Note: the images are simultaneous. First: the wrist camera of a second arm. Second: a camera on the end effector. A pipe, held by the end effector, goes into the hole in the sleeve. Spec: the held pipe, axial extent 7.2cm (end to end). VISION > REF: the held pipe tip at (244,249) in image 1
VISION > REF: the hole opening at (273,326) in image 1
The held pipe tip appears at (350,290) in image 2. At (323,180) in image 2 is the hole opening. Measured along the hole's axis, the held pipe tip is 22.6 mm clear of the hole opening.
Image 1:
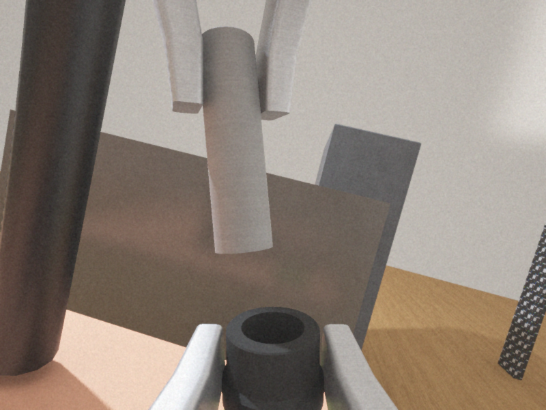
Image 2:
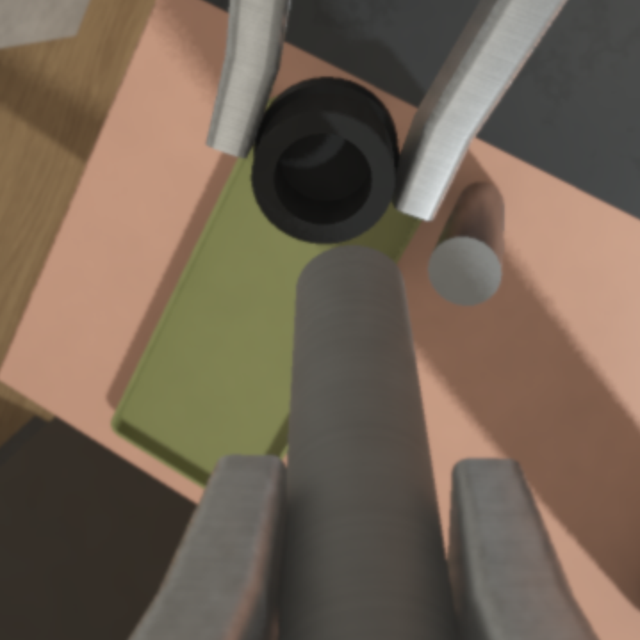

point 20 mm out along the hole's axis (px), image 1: (273,264)
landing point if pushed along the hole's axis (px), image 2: (352,235)
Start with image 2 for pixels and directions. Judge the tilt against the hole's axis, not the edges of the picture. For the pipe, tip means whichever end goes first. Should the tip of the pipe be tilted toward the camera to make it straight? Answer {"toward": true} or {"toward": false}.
{"toward": false}
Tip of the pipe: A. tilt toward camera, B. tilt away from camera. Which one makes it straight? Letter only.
B
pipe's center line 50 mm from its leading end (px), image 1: (231,105)
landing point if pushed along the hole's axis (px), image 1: (244,312)
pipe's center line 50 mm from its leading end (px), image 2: (363,545)
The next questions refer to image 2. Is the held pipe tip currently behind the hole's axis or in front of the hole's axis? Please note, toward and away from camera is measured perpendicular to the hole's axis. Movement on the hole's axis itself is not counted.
behind
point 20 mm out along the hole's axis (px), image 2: (317,221)
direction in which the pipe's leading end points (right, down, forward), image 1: [0.09, 1.00, -0.02]
